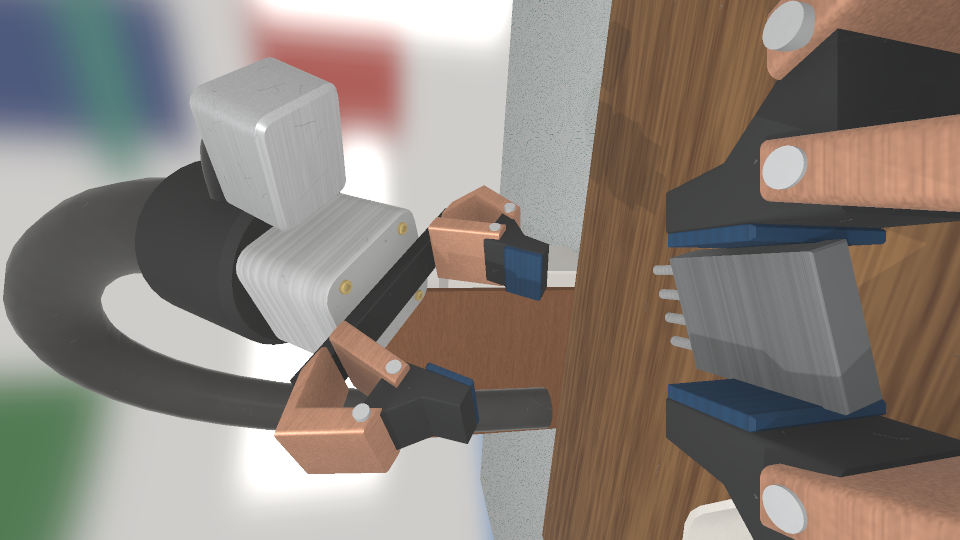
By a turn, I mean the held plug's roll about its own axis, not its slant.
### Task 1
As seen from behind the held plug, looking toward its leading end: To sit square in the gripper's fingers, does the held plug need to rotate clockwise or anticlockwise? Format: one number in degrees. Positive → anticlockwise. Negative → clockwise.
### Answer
-16

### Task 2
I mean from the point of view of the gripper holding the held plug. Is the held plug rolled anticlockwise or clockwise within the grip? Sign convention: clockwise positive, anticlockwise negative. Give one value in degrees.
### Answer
-16
